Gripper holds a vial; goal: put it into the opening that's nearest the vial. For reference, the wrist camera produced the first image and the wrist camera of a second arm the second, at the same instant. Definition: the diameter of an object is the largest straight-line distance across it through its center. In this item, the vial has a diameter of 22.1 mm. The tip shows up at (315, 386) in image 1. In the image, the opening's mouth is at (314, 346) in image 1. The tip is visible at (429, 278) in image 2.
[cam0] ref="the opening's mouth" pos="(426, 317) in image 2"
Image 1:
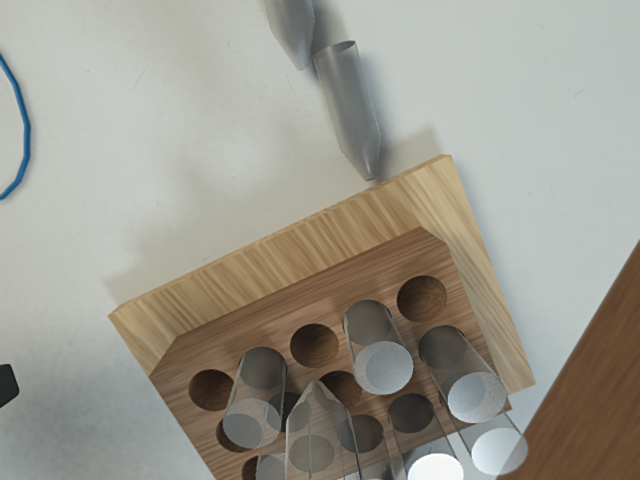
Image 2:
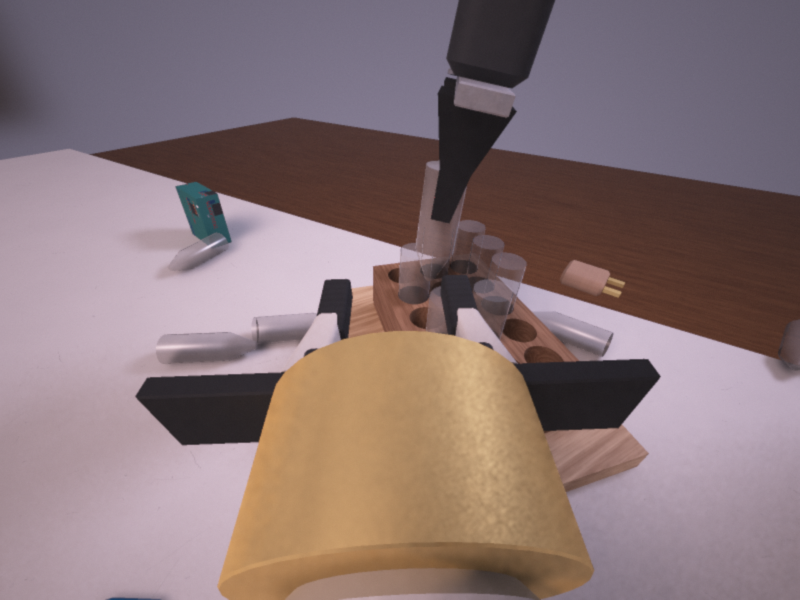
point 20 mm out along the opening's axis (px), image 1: (315, 370)
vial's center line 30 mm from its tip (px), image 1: (321, 450)
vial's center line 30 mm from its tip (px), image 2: (437, 233)
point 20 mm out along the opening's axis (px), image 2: (429, 293)
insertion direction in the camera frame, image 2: [-0.04, 0.80, 0.60]
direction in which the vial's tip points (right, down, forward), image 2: [-0.09, 0.81, 0.58]
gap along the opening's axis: 31.6 mm
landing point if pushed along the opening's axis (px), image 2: (425, 317)
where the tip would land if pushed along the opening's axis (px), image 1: (314, 344)

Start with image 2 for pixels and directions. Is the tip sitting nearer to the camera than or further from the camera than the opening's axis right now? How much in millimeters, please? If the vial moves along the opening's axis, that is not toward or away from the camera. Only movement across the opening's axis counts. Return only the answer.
nearer, 0.2 mm

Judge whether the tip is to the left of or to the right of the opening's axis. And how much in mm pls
left, 0.9 mm

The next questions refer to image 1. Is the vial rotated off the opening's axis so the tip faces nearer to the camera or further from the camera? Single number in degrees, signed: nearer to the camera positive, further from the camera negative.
3
